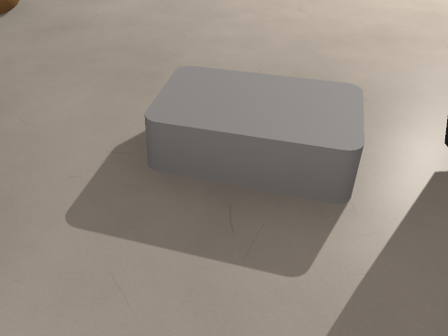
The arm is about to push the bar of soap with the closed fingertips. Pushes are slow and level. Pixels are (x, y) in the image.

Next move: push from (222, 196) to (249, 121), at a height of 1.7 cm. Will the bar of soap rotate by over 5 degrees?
No
